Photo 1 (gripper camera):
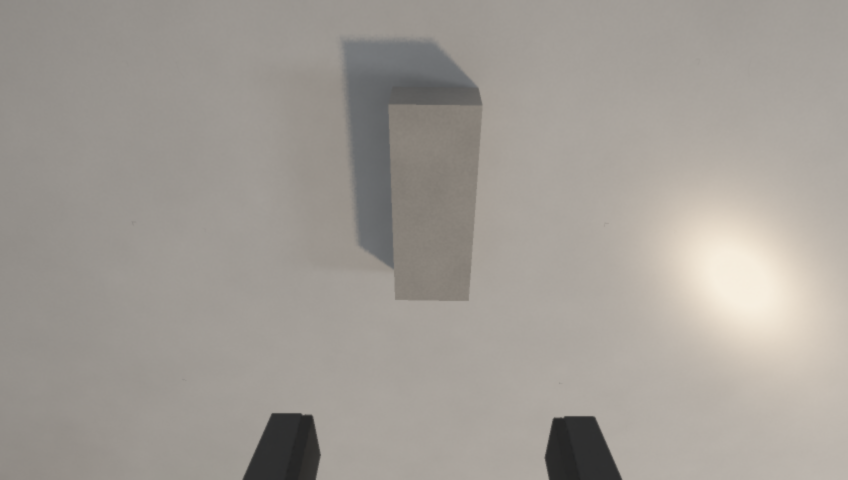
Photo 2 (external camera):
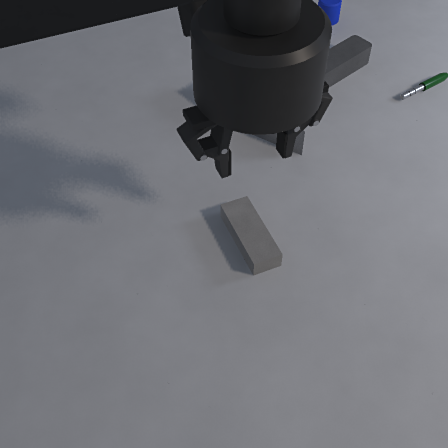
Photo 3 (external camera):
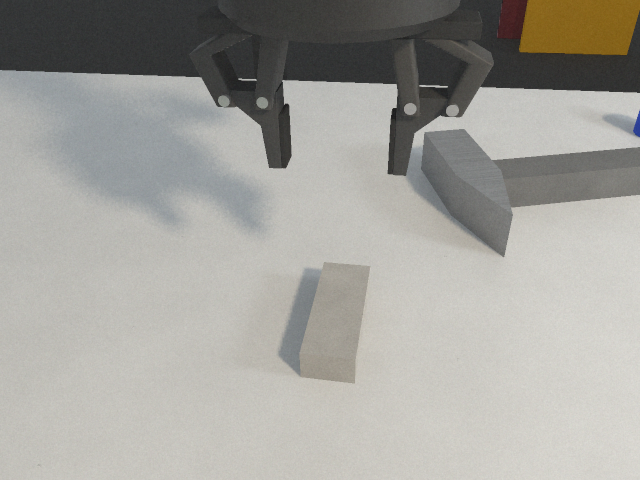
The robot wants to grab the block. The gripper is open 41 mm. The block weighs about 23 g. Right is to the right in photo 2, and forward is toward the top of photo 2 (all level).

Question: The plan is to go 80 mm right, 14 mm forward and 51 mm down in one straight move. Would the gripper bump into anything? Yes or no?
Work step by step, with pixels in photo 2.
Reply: Path of the gripper's tip: [253, 162] to [350, 194]
Height above the table: 92 mm to 41 mm
Nothing is in the way.
Answer: No
